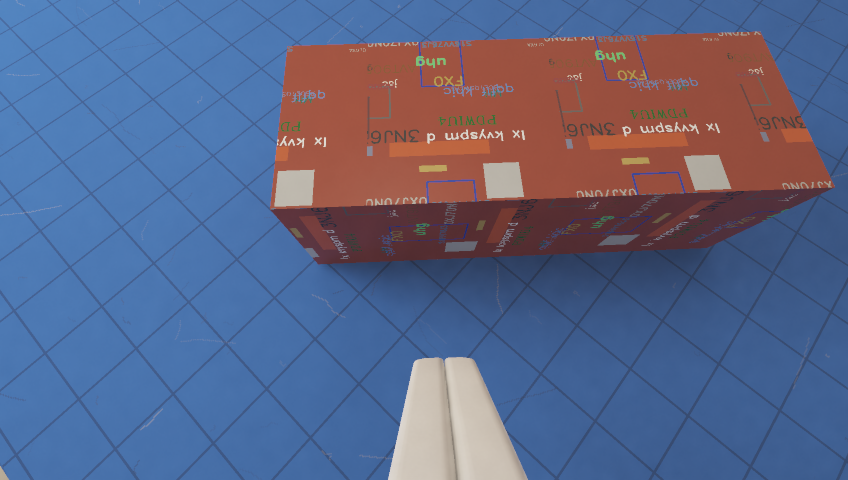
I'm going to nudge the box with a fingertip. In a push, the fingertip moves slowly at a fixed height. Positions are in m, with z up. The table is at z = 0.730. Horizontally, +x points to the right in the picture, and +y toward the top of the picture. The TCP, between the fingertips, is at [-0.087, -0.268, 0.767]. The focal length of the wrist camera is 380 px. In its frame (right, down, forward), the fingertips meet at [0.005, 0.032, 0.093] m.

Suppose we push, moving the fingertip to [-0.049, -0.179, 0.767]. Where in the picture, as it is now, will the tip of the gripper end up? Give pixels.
[555, 84]

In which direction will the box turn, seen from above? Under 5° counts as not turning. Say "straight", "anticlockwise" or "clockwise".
straight
